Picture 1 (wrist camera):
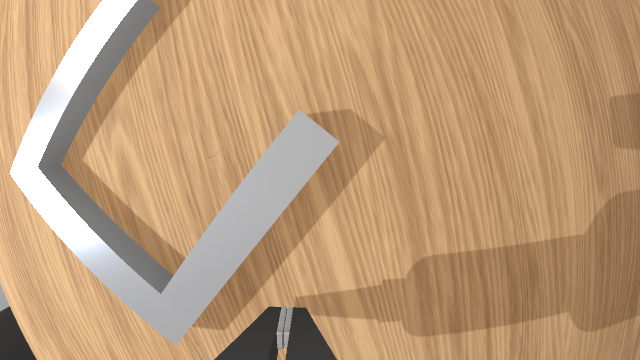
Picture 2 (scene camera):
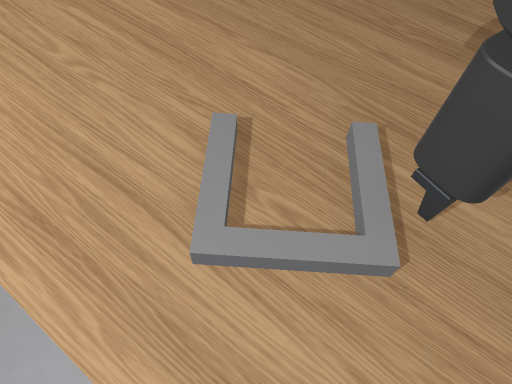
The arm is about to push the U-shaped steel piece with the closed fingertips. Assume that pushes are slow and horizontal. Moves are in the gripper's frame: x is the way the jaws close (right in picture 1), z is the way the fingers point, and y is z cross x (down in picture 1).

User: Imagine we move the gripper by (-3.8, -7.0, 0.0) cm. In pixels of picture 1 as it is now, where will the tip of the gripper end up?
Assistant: (186, 139)

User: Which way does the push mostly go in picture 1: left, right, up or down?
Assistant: up

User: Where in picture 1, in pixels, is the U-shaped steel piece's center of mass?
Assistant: (124, 181)

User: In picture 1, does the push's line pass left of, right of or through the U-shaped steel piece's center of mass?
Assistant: Right of it

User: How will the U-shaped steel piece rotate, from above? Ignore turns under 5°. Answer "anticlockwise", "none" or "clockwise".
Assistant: anticlockwise

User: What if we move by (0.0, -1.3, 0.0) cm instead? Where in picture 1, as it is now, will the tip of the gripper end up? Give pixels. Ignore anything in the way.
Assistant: (286, 284)
